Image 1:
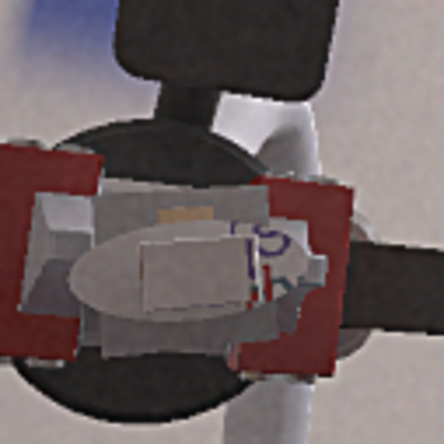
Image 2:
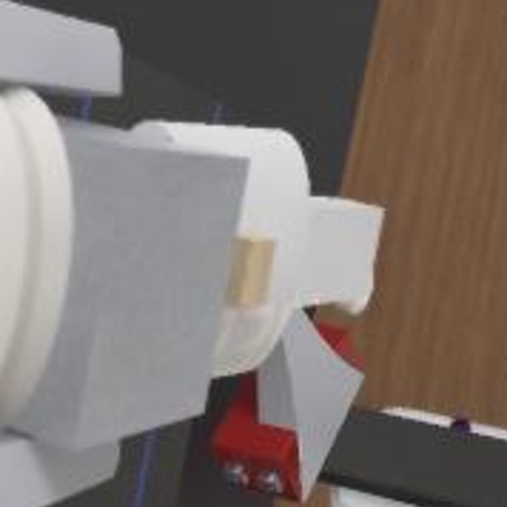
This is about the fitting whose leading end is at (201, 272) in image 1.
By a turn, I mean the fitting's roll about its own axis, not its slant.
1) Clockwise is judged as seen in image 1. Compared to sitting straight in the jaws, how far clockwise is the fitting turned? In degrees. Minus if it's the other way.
-10.8
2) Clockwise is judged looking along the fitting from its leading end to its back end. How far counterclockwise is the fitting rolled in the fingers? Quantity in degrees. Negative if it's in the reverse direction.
10.8
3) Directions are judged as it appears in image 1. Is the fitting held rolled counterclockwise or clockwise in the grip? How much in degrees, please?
counterclockwise, 10.8°
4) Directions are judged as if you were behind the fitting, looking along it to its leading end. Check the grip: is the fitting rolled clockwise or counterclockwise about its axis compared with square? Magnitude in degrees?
clockwise, 10.8°
